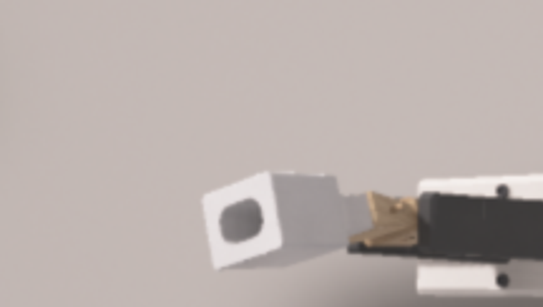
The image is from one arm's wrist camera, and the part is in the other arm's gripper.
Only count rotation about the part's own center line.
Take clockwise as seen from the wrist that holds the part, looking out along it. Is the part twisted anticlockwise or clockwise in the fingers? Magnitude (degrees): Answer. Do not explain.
clockwise, 14°

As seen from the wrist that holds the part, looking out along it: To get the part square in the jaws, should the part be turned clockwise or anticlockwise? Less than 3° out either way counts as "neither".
anticlockwise

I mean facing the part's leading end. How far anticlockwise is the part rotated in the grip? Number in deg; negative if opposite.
14
